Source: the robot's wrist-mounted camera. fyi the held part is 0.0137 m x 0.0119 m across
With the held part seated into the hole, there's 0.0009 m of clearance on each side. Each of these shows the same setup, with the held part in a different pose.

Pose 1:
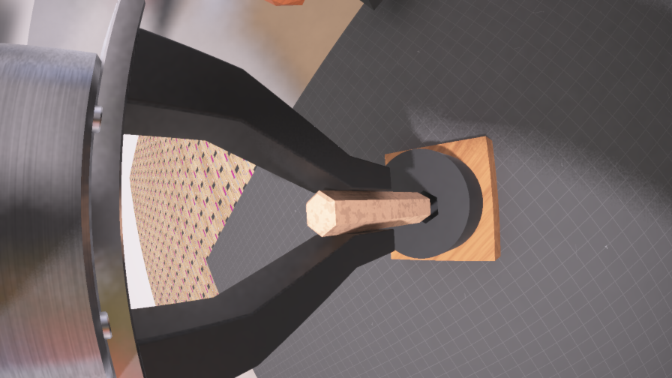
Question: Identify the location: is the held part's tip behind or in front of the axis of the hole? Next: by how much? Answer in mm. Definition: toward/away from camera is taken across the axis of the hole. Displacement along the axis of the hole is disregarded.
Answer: 0 mm
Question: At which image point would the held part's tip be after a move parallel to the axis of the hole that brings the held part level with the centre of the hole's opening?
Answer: (424, 207)

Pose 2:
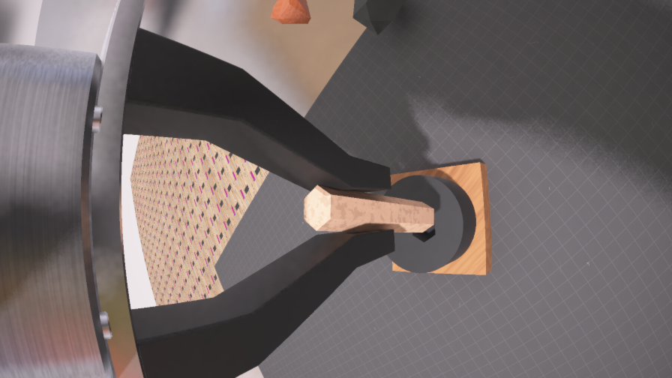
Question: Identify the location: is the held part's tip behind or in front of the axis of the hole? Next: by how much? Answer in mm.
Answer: In front, 11 mm
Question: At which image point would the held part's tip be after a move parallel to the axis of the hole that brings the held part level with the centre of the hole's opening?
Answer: (441, 214)

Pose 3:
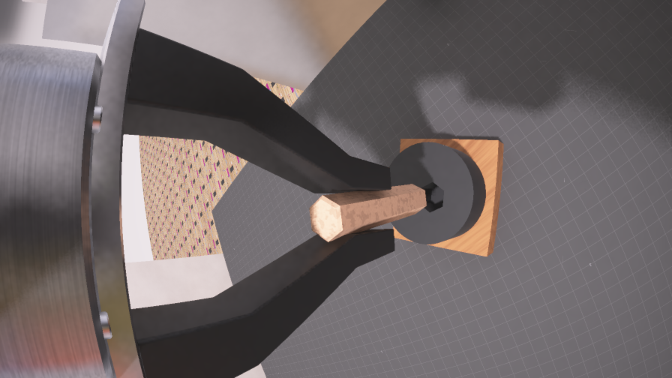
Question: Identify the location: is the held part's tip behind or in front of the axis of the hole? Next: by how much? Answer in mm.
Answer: 0 mm
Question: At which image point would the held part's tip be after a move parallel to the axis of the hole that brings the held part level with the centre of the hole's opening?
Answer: (431, 198)

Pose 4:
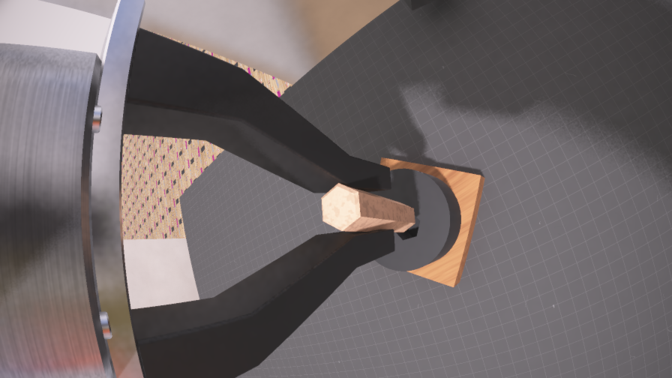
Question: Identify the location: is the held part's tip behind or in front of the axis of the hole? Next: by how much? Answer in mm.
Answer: In front, 4 mm
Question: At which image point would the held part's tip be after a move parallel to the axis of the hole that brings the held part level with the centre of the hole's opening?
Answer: (412, 217)

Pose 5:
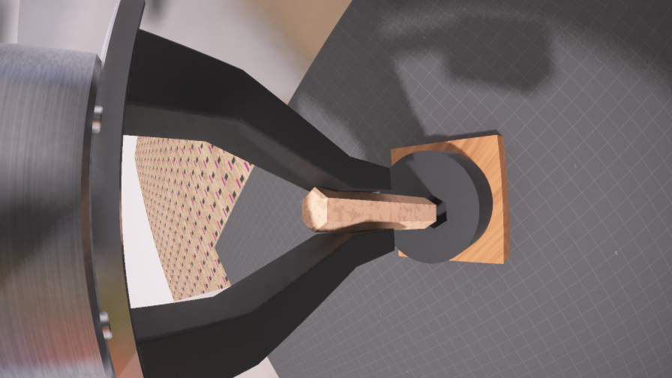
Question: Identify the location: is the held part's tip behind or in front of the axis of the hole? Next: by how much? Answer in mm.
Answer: Behind, 2 mm
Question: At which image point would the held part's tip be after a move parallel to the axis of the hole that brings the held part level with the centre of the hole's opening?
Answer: (429, 212)
